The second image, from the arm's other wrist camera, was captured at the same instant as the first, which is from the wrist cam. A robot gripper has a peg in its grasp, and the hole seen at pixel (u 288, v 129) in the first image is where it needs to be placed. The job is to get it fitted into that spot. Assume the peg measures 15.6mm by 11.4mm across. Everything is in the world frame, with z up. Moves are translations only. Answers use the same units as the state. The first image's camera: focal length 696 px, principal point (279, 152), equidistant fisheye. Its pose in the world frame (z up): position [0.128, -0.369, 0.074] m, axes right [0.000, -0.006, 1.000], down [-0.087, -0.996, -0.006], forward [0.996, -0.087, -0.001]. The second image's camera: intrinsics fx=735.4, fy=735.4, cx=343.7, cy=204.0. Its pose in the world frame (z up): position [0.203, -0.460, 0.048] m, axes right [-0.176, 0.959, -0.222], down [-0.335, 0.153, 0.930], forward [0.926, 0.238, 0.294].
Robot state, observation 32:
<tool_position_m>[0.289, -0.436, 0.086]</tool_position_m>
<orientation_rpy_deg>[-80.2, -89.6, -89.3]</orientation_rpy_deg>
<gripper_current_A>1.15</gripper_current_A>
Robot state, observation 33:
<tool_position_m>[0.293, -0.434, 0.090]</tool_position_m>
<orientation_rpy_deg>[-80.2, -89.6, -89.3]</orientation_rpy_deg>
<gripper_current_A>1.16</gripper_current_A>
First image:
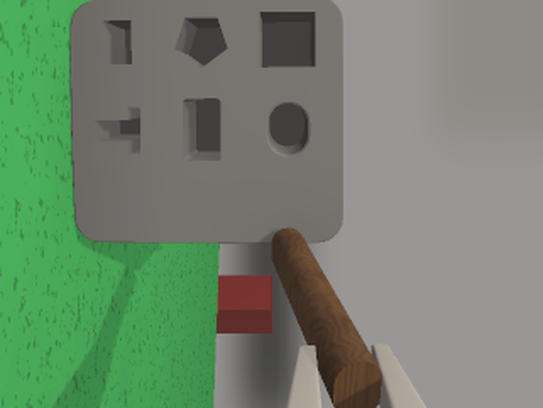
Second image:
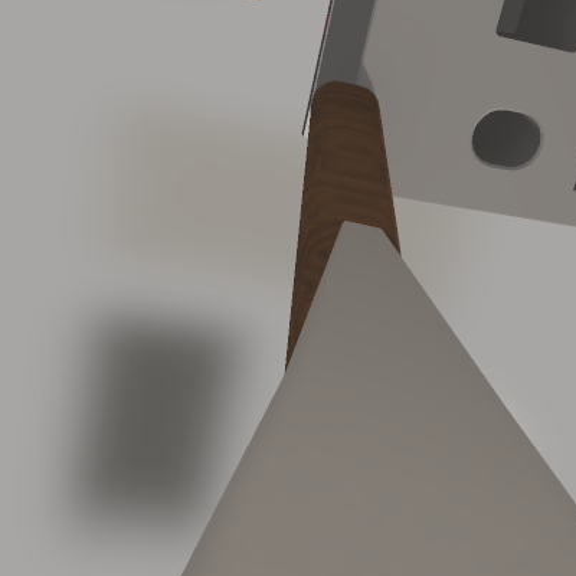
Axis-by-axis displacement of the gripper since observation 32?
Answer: [0.004, 0.002, 0.004]
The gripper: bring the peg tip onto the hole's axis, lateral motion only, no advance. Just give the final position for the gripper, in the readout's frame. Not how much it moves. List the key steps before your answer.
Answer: Now at [0.293, -0.434, 0.090]
Move by [0.000, 0.041, 0.000]
x: 0.293 + 0.000 = 0.293
y: -0.434 + 0.041 = -0.393
z: 0.090 + 0.000 = 0.090
So: [0.293, -0.393, 0.090]
